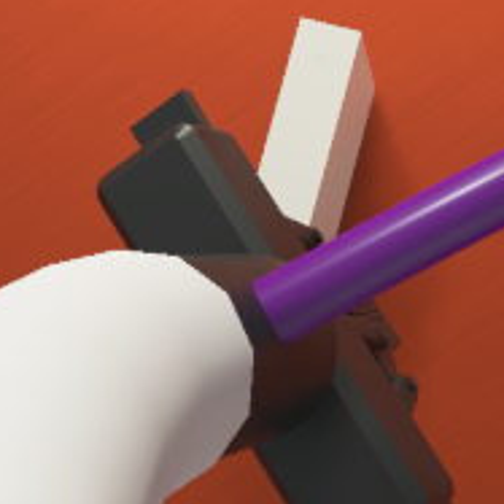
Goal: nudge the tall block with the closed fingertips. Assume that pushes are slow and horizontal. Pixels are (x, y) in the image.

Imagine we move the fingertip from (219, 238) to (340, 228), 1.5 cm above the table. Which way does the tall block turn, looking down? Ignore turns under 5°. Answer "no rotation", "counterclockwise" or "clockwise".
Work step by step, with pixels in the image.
In the image, it goes mostly right.
The center of mass is at (316, 144). Projected to the push's height, it's at (322, 156).
The push's line passes below the center of mass.
Pushing right, below the center of mass, turns it counterclockwise.
Answer: counterclockwise
